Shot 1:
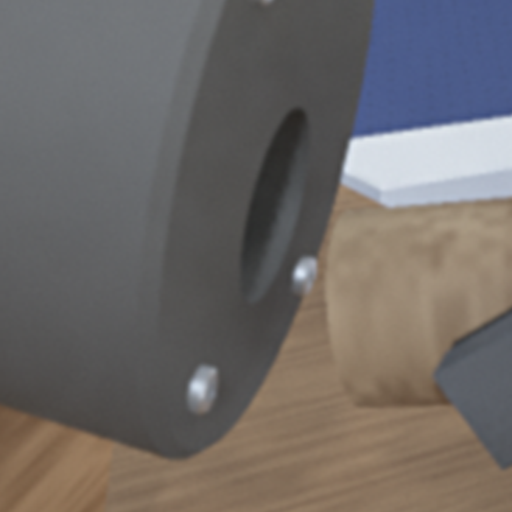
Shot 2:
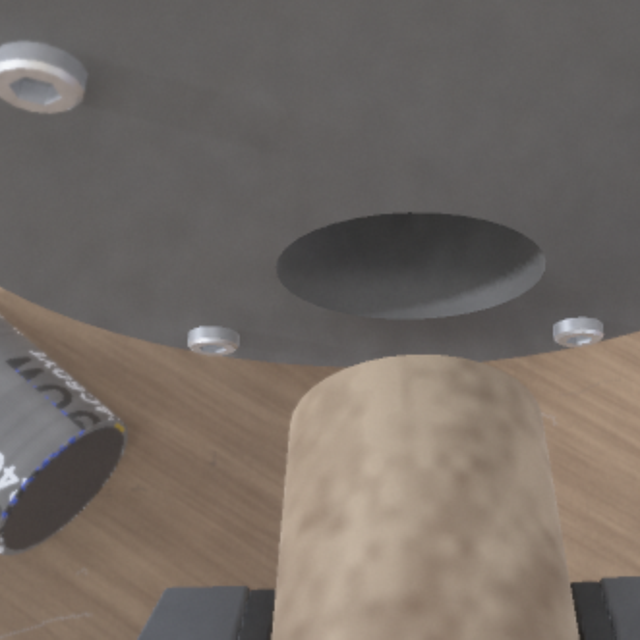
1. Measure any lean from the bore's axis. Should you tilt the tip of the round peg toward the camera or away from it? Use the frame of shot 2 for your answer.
toward

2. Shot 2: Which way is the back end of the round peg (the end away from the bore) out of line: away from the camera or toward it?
Toward it

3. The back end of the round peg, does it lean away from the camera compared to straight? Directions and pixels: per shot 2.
No

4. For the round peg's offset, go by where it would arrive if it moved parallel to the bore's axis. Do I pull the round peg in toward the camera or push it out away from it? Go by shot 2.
Pull it in toward the camera, 10 mm.
